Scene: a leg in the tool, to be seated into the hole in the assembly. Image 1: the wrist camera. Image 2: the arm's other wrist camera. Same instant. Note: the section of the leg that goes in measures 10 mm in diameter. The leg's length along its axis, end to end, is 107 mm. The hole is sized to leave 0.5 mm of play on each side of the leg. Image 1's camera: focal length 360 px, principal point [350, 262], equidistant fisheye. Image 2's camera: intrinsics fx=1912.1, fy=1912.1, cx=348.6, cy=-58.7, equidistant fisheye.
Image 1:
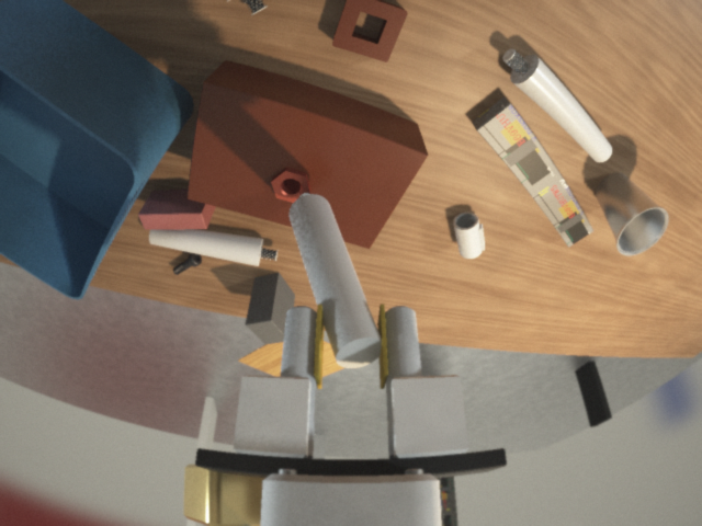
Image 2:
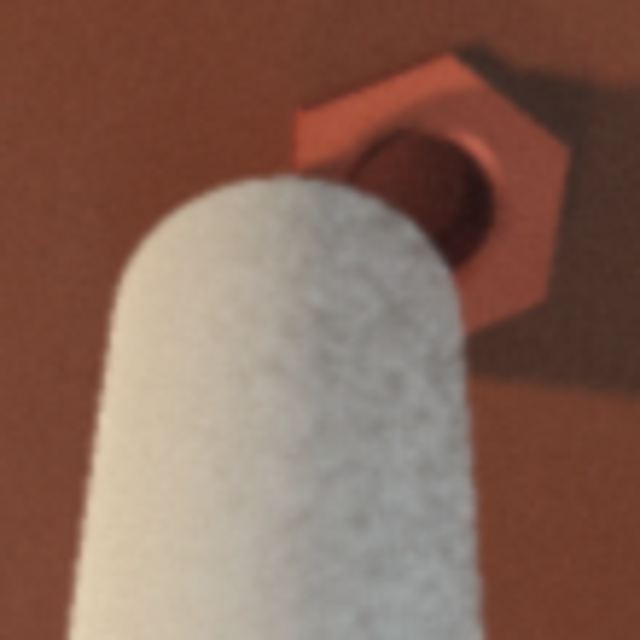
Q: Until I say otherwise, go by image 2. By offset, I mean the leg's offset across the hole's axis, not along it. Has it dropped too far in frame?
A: Yes
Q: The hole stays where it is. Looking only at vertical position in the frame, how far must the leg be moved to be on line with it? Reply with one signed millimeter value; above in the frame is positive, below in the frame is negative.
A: +1 mm
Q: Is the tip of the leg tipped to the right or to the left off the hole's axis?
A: right
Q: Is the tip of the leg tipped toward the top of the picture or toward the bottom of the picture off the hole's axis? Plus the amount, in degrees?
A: up, 16 degrees
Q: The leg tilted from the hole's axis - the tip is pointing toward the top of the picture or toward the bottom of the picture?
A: up
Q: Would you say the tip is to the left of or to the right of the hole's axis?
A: left
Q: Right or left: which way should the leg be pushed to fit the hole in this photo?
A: It should be pushed to the right.
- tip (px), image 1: [305, 200]
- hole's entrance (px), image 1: [290, 187]
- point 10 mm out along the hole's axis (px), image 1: [288, 198]
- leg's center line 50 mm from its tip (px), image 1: [324, 253]
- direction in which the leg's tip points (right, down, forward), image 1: [-0.27, -0.62, 0.74]
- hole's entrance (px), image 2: [426, 209]
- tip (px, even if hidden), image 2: [291, 239]
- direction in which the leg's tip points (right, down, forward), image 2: [-0.01, -0.31, 0.95]
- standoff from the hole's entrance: 4 mm
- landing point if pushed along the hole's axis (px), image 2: [286, 229]
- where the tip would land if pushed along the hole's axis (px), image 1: [306, 196]
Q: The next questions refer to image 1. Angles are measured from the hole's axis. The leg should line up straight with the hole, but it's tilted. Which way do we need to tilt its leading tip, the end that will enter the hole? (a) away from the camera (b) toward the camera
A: b
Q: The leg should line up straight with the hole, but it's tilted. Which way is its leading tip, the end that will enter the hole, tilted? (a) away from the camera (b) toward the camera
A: a
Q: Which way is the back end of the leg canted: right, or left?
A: It's canted right.
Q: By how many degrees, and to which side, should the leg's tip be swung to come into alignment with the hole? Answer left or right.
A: 13 degrees, right
